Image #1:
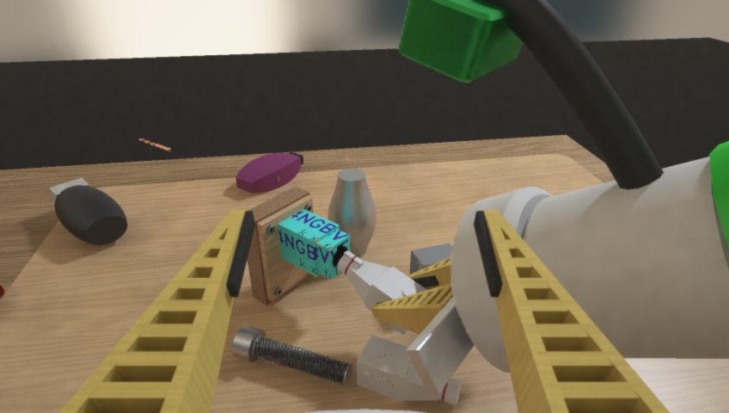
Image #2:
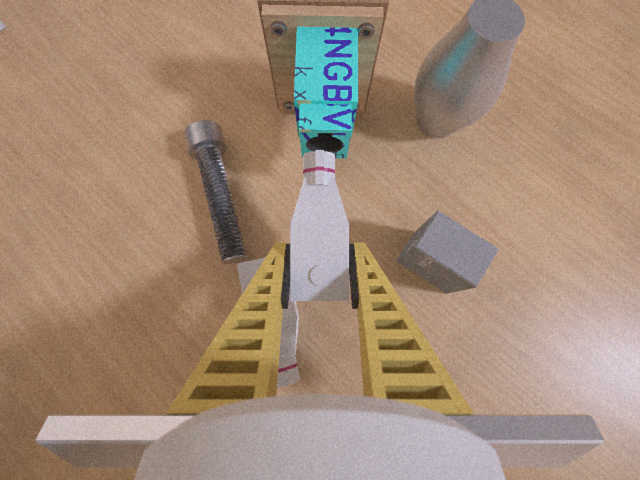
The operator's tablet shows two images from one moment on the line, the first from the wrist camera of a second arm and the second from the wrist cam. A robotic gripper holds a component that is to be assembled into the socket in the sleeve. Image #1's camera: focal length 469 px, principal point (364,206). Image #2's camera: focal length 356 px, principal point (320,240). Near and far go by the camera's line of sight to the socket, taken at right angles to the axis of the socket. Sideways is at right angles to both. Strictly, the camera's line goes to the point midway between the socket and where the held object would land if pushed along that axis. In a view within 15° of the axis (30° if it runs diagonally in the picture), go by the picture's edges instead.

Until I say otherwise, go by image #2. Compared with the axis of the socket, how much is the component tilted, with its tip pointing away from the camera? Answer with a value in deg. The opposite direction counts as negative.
-14
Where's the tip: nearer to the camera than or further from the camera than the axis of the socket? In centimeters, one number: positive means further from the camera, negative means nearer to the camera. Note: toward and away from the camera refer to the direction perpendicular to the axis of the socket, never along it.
-0.04
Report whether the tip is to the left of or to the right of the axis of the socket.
left
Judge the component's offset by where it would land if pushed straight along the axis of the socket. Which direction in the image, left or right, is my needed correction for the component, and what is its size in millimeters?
Right, 2.0 mm
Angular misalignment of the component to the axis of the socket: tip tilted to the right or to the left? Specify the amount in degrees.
left, 1 degree
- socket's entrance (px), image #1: (340,257)
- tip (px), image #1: (343,260)
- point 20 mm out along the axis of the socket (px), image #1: (366,270)
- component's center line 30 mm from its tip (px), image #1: (383,289)
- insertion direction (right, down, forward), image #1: [-0.78, -0.32, 0.54]
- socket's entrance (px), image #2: (324,145)
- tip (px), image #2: (319,154)
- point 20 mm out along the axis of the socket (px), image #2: (323,195)
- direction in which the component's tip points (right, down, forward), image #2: [0.00, -1.00, -0.01]
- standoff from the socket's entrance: 0.41 cm
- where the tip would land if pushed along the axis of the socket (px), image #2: (319,144)
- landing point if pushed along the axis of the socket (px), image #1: (338,258)
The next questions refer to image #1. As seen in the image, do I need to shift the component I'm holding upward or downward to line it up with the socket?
upward
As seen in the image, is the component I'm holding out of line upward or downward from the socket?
downward
